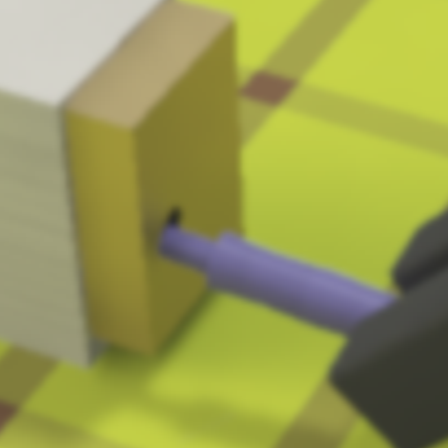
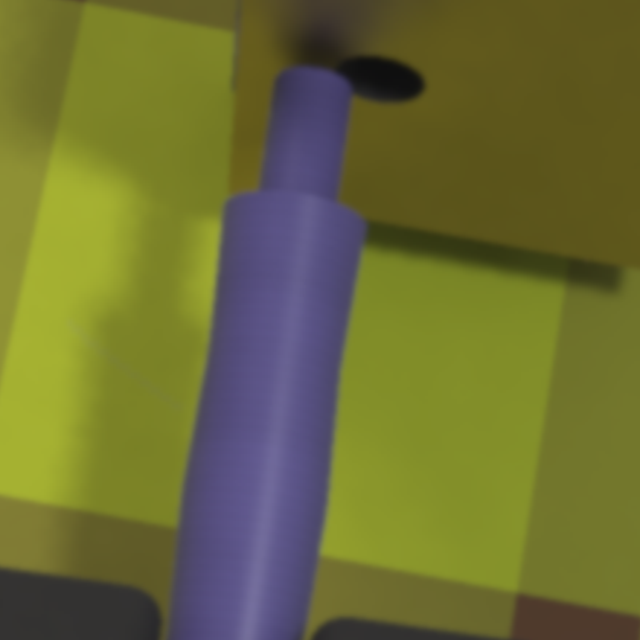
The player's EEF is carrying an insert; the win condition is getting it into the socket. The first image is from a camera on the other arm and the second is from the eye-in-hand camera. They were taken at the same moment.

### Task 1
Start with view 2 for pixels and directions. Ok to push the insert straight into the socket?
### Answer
No. Swing the insert's tail end 5.5 degrees nearer to the camera, pivoting on its tip. Move the insert 3.5 mm to the right. Then push it straight in.
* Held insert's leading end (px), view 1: [165, 241]
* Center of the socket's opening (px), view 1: [172, 223]
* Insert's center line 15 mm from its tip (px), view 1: [267, 279]
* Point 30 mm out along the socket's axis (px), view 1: [376, 286]
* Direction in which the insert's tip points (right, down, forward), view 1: [-0.92, -0.34, 0.19]
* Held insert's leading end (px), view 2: [313, 83]
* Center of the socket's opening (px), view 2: [379, 79]
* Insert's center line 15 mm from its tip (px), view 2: [276, 345]
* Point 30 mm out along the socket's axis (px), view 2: [292, 598]
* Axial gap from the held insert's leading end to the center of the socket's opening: 0.9 mm
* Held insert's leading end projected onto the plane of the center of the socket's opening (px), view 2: [316, 69]
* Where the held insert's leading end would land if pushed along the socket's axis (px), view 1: [159, 240]

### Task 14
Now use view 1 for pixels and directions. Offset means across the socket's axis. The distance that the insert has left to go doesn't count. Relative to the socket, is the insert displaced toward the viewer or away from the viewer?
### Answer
Toward the viewer
